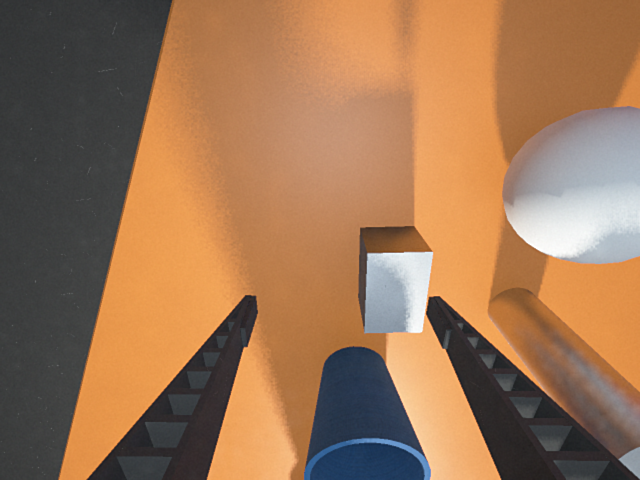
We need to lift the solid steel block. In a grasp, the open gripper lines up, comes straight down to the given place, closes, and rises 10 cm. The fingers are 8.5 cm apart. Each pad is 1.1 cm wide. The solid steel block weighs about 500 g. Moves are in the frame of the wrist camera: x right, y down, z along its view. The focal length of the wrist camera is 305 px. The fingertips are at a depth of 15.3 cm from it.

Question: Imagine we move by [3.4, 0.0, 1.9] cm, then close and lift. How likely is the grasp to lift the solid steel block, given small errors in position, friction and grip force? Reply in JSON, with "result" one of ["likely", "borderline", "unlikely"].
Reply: {"result": "borderline"}
